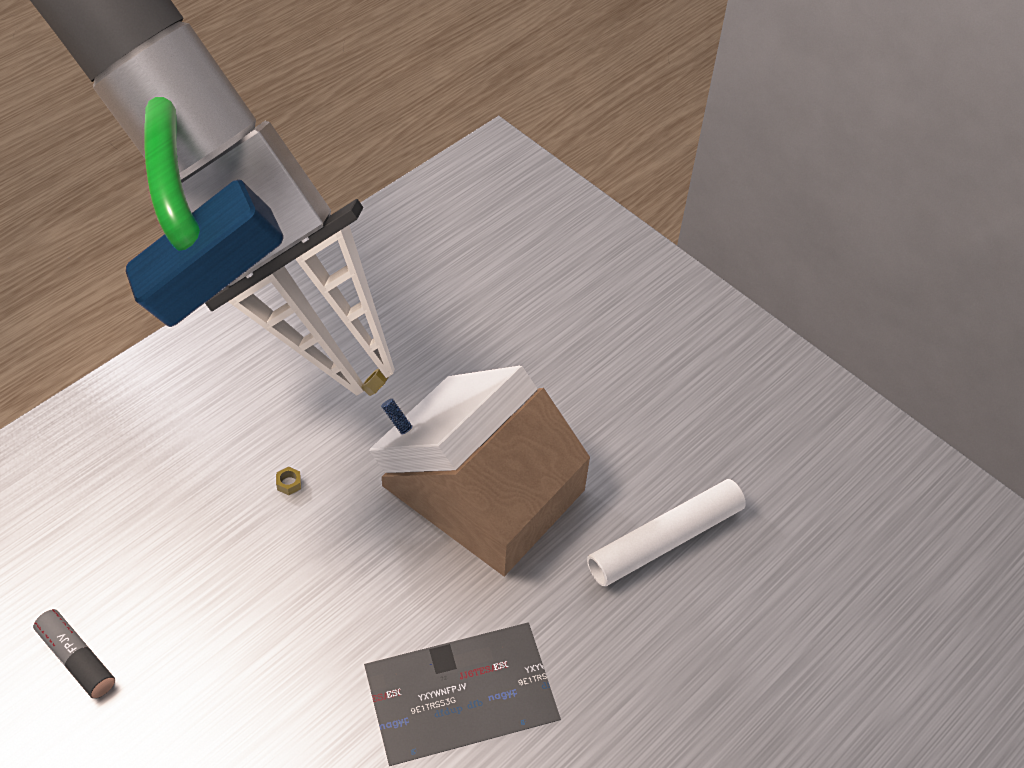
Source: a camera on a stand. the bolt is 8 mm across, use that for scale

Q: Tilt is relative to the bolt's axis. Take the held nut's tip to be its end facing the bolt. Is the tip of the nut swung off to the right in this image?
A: Yes.
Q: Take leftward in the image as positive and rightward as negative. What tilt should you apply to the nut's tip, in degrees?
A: 12°
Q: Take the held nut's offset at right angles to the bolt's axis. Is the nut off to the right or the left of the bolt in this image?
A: The right
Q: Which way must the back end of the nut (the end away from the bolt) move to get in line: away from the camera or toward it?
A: Toward it
